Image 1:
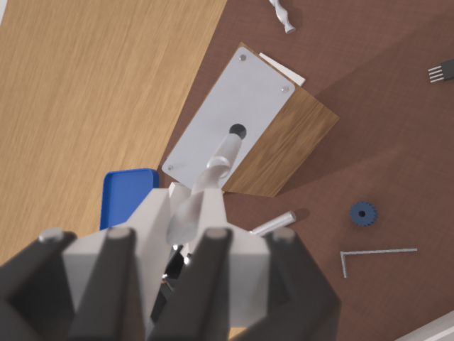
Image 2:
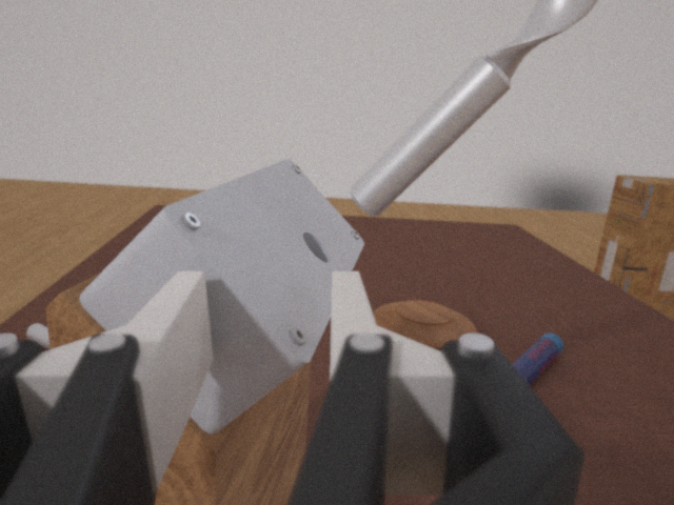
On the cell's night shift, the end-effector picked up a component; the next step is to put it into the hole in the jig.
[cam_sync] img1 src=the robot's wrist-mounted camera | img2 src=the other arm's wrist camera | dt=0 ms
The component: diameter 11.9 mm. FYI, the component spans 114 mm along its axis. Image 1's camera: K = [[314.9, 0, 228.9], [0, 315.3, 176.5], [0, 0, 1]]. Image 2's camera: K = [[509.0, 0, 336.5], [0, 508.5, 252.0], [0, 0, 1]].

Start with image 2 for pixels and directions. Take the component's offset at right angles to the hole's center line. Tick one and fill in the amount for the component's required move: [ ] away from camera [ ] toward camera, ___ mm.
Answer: Away from camera, 2.8 mm

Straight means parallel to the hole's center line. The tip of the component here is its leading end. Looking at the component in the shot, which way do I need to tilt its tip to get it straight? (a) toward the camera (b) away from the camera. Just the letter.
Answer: a

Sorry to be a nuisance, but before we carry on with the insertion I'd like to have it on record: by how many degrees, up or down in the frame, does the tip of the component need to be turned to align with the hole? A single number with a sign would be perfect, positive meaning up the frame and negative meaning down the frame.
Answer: +4°

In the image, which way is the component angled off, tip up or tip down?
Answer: Tip down

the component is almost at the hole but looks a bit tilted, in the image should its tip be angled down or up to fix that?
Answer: its tip should be angled up.

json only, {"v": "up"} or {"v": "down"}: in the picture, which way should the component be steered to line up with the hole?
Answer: {"v": "down"}

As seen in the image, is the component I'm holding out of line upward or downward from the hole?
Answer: upward

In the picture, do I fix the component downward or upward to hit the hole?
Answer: Fix it downward in the picture.
